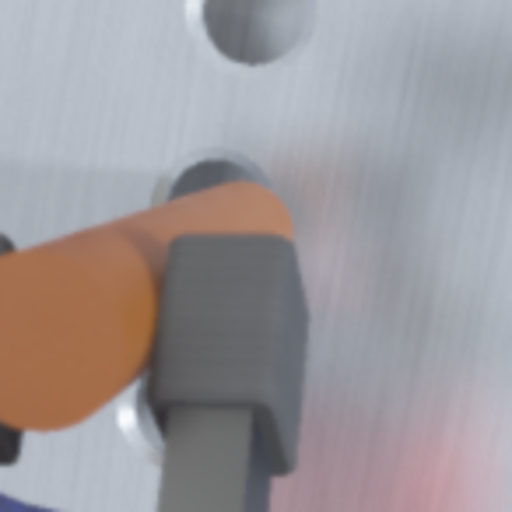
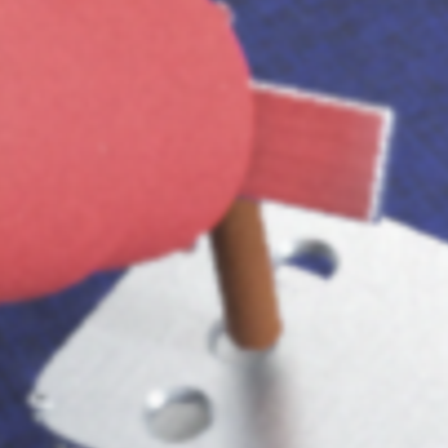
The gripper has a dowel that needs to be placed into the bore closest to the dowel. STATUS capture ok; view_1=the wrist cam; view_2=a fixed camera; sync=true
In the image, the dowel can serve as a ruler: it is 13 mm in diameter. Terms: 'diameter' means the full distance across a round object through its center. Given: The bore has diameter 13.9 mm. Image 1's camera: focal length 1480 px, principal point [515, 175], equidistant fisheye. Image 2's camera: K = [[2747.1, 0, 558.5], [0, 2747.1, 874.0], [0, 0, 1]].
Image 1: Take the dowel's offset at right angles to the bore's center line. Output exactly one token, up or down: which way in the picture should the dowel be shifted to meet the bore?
up

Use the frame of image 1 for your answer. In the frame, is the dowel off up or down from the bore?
down

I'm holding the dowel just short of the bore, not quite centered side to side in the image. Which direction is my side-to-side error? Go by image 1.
Rightward.

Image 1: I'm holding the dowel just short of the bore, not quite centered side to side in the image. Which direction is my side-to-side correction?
Leftward.
